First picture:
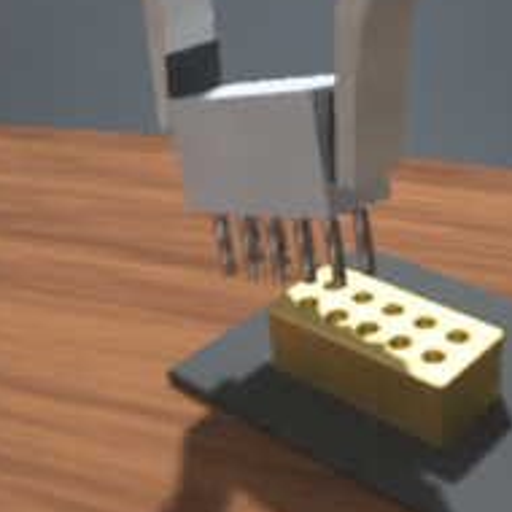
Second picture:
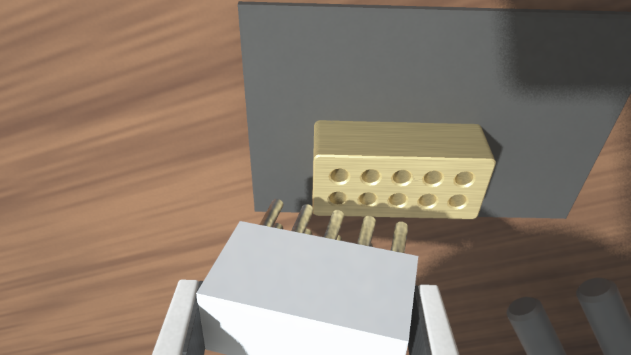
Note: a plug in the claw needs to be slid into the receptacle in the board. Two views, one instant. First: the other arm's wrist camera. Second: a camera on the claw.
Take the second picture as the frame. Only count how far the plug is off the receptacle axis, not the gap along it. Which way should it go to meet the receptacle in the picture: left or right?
Right
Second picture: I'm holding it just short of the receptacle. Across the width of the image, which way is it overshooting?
To the left.
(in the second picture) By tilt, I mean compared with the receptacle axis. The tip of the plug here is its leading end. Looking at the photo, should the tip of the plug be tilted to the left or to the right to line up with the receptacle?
To the left.
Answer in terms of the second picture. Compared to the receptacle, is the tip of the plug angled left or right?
Right.
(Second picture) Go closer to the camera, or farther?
Closer.
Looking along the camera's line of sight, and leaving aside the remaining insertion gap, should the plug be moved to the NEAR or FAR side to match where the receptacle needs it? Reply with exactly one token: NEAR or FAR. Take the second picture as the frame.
NEAR
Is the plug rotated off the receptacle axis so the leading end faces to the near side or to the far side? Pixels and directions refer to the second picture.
Far side
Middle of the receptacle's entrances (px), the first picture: (380, 318)
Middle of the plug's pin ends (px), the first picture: (296, 273)
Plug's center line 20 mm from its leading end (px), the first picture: (279, 176)
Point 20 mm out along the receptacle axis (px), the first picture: (376, 230)
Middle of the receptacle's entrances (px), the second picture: (399, 189)
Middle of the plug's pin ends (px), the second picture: (337, 227)
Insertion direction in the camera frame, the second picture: [0.01, -0.66, 0.75]
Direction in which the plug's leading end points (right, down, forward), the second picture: [0.24, -0.54, 0.81]
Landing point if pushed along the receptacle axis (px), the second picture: (336, 205)
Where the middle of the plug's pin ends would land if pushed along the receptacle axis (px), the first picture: (300, 306)
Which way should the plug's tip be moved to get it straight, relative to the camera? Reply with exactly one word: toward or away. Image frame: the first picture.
away
